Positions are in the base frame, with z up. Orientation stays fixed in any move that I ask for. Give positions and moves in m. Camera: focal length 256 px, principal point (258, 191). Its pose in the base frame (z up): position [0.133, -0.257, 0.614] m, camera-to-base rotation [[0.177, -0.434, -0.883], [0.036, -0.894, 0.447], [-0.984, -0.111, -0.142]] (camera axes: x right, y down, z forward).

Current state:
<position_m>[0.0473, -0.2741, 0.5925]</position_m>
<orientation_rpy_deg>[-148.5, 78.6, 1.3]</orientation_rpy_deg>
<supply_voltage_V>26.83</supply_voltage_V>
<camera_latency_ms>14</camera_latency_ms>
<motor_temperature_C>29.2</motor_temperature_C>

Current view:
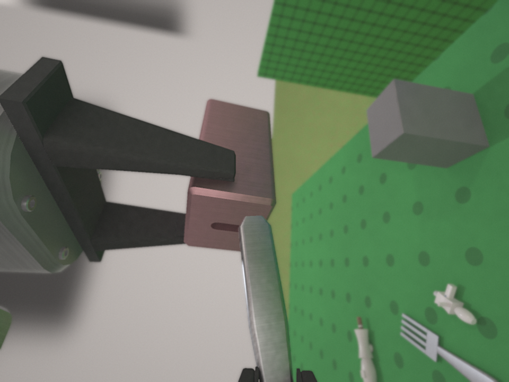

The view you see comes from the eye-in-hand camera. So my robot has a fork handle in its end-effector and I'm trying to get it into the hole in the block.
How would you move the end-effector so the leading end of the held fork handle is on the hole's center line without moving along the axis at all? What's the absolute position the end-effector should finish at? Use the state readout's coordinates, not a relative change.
[0.0306, -0.2782, 0.6009]
